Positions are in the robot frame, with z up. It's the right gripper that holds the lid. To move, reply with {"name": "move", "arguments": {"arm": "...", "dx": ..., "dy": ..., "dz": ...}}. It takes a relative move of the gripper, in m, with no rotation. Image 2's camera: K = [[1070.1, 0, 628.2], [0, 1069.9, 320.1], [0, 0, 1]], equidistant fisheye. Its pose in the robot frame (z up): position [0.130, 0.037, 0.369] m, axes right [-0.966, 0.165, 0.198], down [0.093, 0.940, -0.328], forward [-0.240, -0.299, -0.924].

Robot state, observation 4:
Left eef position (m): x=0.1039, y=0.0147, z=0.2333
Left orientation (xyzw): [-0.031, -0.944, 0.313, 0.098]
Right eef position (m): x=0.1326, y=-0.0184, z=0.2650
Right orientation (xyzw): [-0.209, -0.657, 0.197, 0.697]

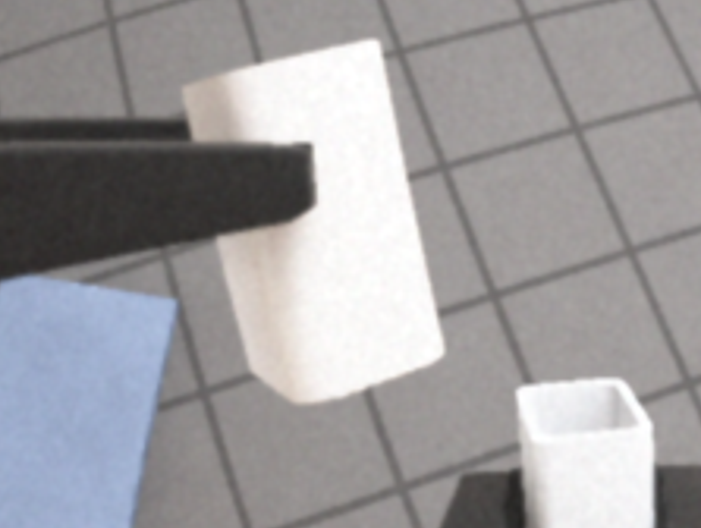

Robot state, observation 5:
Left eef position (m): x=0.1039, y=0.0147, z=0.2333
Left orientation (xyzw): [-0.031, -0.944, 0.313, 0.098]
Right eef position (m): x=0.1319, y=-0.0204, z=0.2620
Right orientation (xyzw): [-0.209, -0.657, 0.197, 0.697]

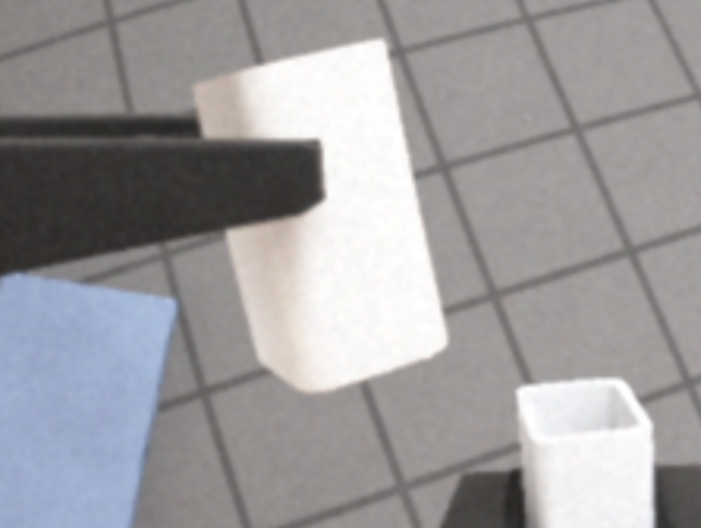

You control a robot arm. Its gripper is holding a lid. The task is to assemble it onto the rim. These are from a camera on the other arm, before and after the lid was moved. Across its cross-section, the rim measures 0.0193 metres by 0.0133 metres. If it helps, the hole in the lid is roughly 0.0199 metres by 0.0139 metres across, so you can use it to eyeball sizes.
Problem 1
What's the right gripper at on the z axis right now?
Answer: 0.2620 m
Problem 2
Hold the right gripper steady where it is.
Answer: {"name": "move", "arguments": {"arm": "right", "dx": 0.0000, "dy": 0.0000, "dz": 0.0000}}
